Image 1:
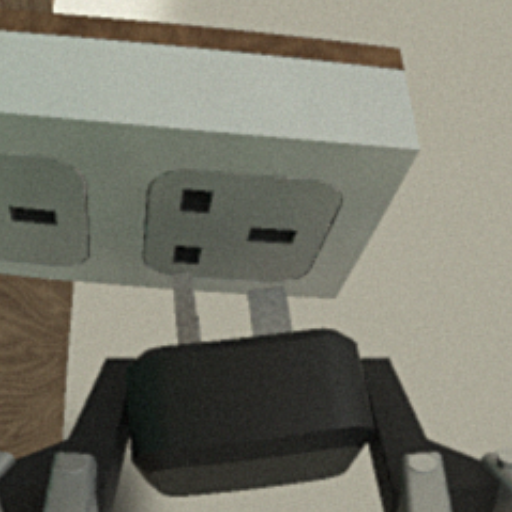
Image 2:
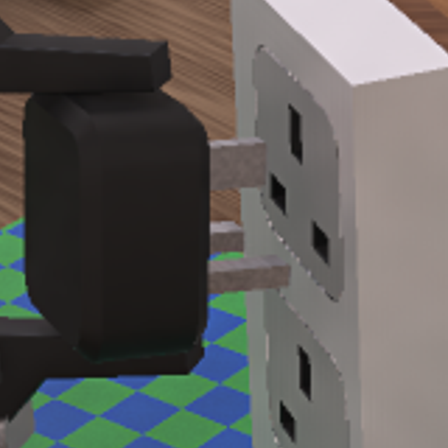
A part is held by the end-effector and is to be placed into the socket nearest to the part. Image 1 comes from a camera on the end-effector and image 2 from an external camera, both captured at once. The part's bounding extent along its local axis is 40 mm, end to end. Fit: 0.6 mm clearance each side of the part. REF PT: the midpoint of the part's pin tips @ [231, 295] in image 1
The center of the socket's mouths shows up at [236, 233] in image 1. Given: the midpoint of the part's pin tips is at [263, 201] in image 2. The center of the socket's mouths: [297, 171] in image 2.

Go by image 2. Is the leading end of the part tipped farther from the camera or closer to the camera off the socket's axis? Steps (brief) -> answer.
If it were straight, the part would be seen about 73° from end-on
It's seen about 69° from end-on
Its back end leans 73 - 69 = 4° closer to the camera, so its leading end points farther from the camera
So: Farther
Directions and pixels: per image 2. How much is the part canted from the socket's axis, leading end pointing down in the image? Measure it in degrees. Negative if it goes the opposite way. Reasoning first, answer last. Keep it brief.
Leading end at [263, 201]
30 mm back along its center line: [103, 216]
If it were straight, that would be at [102, 234]
The difference has a component of 17.3 px up in the image
At about 5.7 px/mm, that's 17.3 / 5.7 = 3.0 mm
Its back end leans asin(3.0 / 30) = 6° that way, so its leading end points down in the image
So: 6
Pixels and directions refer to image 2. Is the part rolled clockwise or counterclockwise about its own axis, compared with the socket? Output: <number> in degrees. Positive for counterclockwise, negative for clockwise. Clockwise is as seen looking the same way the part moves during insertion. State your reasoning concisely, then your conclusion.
Across its leading end, its midline runs from [261, 263] to [264, 139]
Matched to the socket, that would run from [258, 259] to [267, 142]
So it's rolled about 9° counterclockwise
So: 9
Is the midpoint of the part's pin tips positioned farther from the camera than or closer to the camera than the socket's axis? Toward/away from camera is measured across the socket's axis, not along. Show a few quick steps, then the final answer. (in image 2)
Image 2: leading end at [263, 201], socket at [297, 171]
Image 1: leading end at [231, 295], socket at [236, 233]
Let g be the gap along the axis, d the offset away from image 2's camera, and s the offset downward in image 2
s ≈ 4.1 mm
In image 2 it looks 7.0 mm out along the axis: 0.95 g + 0.31 d = 7.0
In image 1 it looks 13.3 mm out along the axis: 0.86 g - 0.48 d + 0.17 s = 13.3
Solving: g = 10.1 mm, d = -8.2 mm
So: Closer
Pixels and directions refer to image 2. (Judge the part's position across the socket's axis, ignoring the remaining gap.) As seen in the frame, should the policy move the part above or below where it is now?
Above
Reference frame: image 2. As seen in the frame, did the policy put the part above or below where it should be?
Below
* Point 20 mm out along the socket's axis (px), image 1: [236, 320]
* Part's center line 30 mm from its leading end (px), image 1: [249, 430]
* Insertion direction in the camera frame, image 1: [-0.01, -0.77, 0.63]
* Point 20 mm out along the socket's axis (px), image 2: [193, 192]
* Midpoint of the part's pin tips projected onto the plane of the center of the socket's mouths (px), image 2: [315, 191]
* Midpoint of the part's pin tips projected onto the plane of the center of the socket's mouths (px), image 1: [231, 254]
